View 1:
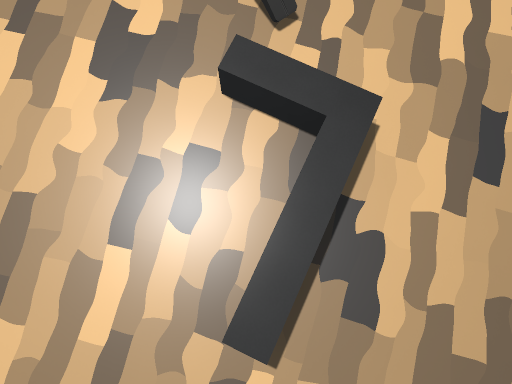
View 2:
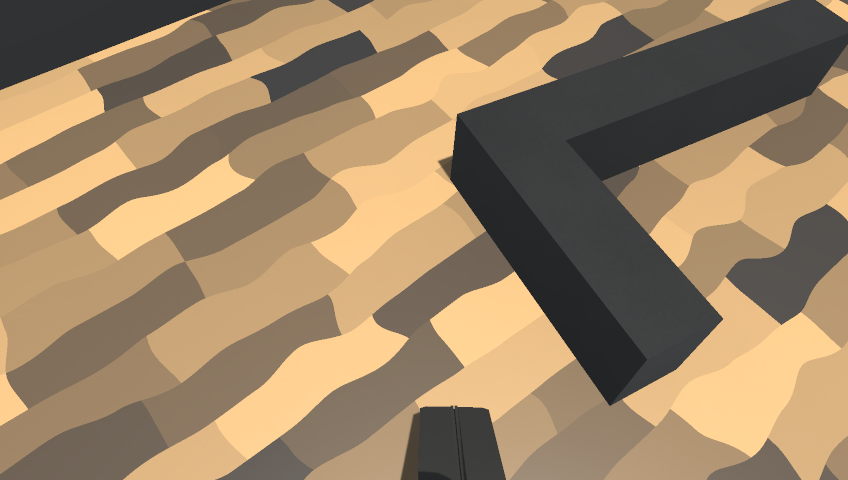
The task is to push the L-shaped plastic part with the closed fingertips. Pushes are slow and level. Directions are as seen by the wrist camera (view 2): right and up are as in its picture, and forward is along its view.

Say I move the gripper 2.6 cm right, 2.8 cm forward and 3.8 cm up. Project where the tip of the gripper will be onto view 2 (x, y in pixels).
(547, 234)

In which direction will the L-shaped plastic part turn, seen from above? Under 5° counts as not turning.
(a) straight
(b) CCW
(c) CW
a
